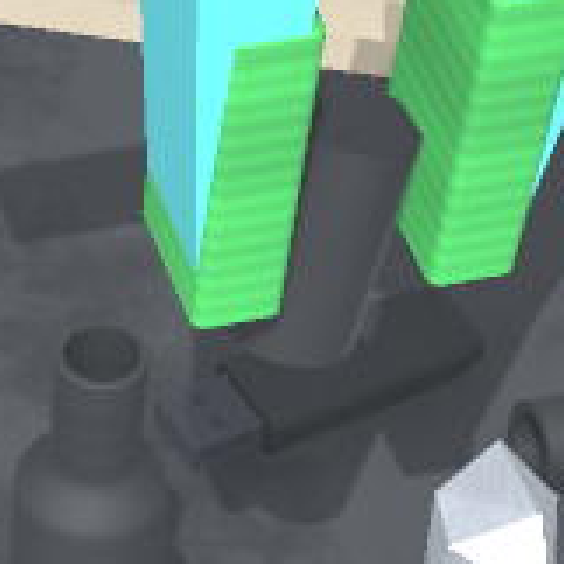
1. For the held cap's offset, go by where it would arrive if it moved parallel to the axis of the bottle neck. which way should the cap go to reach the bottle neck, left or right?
left
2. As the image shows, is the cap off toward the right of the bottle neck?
Yes
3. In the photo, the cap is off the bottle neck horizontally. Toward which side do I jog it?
The left side
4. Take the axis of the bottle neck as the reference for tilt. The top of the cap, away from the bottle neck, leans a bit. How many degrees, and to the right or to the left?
8° to the right
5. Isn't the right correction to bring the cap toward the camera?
Yes
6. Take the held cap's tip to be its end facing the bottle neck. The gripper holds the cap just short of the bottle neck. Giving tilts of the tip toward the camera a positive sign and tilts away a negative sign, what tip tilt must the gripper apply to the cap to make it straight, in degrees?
-11°
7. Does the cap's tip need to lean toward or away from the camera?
It needs to lean away from the camera.
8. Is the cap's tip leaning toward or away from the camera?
It's leaning toward the camera.
